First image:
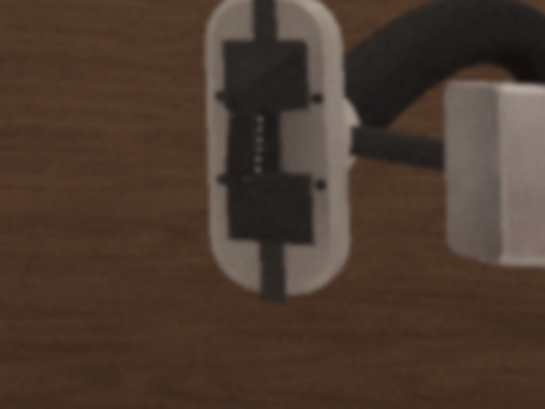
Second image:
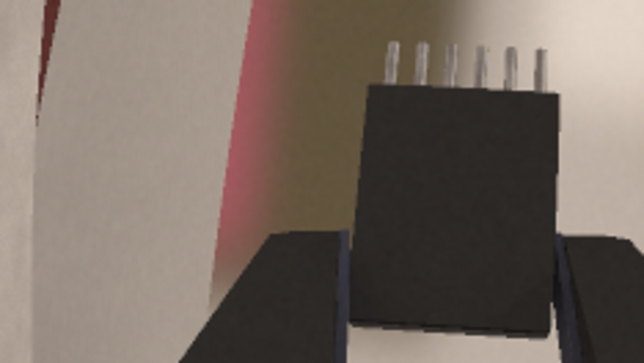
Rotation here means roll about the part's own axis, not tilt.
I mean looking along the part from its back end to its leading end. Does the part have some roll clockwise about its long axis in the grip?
no

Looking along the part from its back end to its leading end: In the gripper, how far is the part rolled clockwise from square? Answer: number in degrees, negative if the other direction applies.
-6

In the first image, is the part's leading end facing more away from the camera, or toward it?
toward

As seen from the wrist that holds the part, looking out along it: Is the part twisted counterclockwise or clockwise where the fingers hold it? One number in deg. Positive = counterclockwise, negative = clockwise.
6

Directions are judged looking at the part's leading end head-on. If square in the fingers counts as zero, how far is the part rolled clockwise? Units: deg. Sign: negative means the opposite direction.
6
